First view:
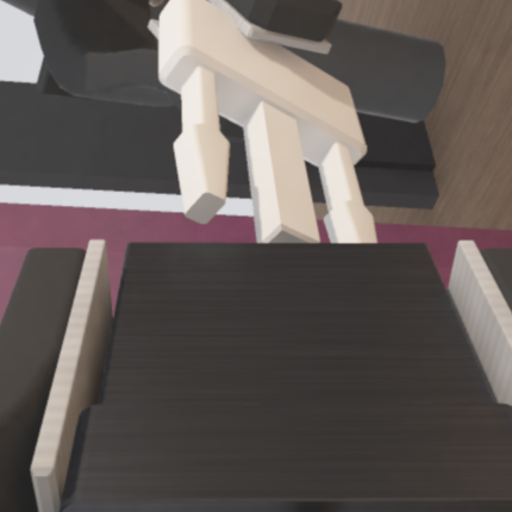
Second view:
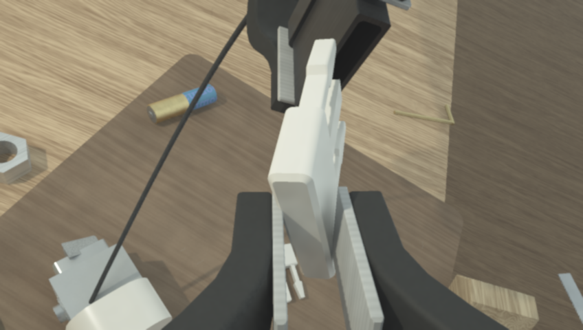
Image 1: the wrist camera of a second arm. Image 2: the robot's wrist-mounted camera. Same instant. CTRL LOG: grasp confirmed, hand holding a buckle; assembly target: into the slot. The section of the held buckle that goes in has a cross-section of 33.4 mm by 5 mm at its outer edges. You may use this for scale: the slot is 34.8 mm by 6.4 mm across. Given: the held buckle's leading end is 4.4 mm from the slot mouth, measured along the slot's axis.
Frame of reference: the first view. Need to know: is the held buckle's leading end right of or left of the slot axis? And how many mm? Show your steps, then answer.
Leading end at (289, 246), slot at (276, 272)
Gap along the axis ≈ 4.4 mm
Pushed straight in, it lands at (292, 266)
Its miss has a component of 16.8 px right
Scale that way ≈ 7.89 px/mm
Offset = 16.8 / 7.89 = 2.1 mm
Answer: 2.1 mm right

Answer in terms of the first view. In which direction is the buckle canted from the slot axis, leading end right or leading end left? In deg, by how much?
1 degree right

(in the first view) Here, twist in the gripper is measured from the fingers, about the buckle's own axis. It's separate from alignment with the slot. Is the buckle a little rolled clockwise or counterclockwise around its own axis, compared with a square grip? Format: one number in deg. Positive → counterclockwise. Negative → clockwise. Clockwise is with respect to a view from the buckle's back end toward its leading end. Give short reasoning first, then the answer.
Across its leading end, its midline runs from (193, 203) to (372, 284)
Square in the fingers, that would run from (181, 220) to (386, 270)
So it's rolled about 13° counterclockwise
Answer: 13

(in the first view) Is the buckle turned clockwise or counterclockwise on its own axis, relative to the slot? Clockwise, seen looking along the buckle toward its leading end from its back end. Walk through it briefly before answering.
Across its leading end, its midline runs from (193, 203) to (372, 284)
Matched to the slot, that would run from (174, 250) to (401, 243)
So it's rolled about 34° counterclockwise
Answer: counterclockwise

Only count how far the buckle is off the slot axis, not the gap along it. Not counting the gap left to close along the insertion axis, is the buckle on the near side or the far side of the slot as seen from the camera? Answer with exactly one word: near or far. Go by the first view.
near

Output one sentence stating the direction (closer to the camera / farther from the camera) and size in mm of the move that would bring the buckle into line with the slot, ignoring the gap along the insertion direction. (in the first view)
Move it 0.7 mm farther from the camera.

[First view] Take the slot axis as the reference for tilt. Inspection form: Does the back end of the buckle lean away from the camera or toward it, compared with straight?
The back end leans 13° toward the camera.

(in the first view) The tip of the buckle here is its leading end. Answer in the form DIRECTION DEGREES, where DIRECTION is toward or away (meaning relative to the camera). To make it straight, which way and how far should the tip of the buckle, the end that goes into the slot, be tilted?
toward 13
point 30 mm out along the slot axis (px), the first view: (263, 162)
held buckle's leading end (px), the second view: (331, 88)
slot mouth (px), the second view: (337, 72)
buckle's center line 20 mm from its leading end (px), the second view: (321, 143)
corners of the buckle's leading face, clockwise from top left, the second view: (314, 39), (335, 38), (346, 129), (328, 129)
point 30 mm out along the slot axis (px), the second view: (347, 168)
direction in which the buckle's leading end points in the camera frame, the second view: [0.17, -0.76, 0.63]
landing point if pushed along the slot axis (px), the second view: (330, 76)

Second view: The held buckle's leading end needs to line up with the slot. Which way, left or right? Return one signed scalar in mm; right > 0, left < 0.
1.9
